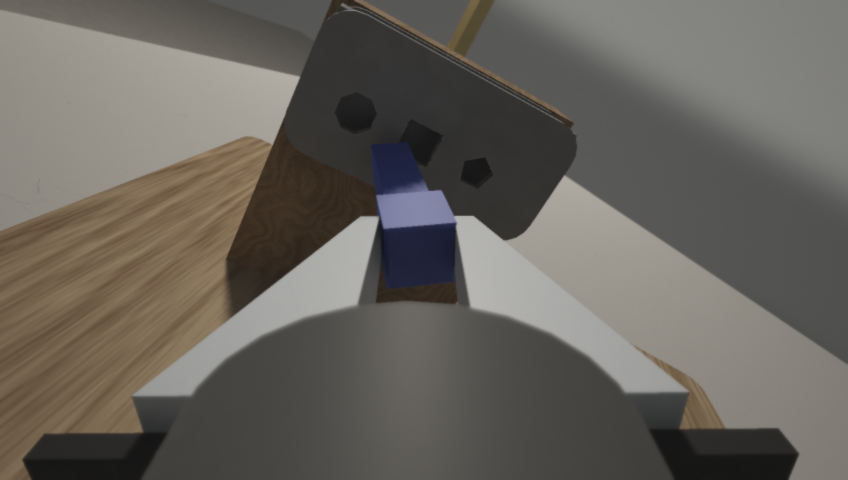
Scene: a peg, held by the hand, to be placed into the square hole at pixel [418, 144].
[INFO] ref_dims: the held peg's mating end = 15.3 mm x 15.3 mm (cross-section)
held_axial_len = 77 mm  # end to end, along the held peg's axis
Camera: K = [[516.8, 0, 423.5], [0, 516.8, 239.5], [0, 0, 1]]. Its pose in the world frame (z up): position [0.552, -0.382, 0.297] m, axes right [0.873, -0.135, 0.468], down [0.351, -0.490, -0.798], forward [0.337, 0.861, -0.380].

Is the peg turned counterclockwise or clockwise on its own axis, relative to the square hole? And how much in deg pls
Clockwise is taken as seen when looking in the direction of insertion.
counterclockwise, 28°
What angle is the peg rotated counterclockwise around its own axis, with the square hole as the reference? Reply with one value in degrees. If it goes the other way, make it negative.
28
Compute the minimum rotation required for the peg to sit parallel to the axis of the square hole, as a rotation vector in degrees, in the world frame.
[0, 0, -6]
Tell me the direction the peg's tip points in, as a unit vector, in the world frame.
[-0.05, 1.00, 0.00]
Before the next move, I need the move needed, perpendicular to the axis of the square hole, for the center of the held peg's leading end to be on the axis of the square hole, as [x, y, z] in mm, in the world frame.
[9.2, -0.5, 9.7]
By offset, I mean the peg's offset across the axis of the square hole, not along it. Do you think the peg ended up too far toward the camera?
No
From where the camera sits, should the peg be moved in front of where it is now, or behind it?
in front
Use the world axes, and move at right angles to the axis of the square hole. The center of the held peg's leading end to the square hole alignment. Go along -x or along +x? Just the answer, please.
+x
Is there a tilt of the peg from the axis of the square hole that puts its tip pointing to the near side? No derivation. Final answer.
yes
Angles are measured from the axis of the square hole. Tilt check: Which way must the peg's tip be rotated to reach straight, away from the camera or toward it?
The tip must be rotated 4° away from the camera.
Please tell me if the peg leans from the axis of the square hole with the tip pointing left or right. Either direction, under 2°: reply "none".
left
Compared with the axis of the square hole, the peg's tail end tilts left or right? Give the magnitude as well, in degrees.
right, 5°
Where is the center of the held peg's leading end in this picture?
(389, 160)
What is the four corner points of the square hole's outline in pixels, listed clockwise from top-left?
(410, 119), (443, 136), (426, 167), (393, 152)
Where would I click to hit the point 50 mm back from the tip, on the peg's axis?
(407, 215)
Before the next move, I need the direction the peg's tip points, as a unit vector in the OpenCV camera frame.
[-0.18, -0.51, 0.84]
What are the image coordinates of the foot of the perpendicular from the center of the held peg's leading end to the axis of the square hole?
(419, 149)
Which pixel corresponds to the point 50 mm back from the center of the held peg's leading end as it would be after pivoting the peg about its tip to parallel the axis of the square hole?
(393, 209)
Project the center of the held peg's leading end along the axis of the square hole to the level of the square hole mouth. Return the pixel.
(389, 154)
